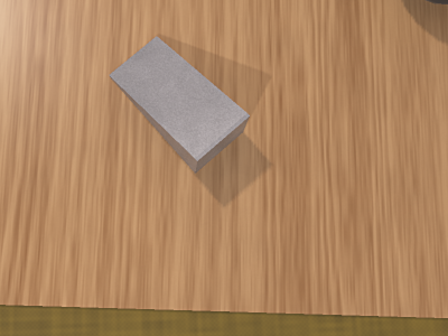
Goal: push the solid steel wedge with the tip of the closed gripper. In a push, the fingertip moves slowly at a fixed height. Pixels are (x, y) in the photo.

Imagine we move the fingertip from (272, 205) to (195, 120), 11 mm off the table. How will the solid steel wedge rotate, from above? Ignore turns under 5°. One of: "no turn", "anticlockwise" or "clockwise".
no turn
